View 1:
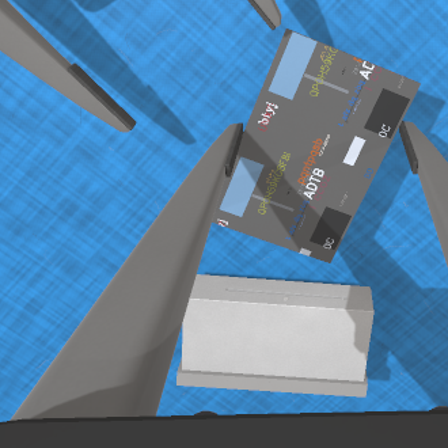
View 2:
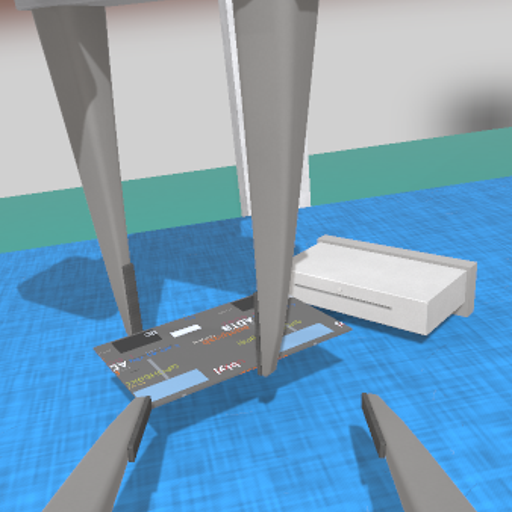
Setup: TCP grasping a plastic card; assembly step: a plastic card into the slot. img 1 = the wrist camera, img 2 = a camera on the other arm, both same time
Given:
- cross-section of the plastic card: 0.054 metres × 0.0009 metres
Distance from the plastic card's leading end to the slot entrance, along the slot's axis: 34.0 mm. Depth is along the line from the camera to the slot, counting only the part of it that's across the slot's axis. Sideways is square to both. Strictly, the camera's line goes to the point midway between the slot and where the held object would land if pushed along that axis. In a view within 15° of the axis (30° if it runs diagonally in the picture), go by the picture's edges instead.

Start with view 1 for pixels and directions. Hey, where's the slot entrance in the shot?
[286, 293]
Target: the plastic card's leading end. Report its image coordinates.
[269, 242]
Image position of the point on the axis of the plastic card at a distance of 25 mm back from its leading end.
[292, 192]
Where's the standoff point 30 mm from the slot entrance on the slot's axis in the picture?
[291, 236]
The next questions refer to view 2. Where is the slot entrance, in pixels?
[340, 296]
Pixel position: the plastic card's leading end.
[311, 306]
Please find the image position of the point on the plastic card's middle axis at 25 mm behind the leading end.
[260, 324]
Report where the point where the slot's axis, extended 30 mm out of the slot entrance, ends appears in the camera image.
[301, 321]
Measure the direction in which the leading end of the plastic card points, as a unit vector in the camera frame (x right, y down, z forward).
[0.84, -0.31, 0.44]
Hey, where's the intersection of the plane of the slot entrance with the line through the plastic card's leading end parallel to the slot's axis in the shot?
[355, 278]
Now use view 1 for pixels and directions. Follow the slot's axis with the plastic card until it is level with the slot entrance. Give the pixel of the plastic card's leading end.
[264, 310]
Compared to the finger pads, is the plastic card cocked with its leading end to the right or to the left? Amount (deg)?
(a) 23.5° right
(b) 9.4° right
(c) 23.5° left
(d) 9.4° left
c
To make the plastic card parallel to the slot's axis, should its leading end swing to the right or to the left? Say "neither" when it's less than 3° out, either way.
right
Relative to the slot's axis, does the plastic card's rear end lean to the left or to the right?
right
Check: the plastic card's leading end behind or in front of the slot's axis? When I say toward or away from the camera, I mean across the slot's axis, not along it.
in front
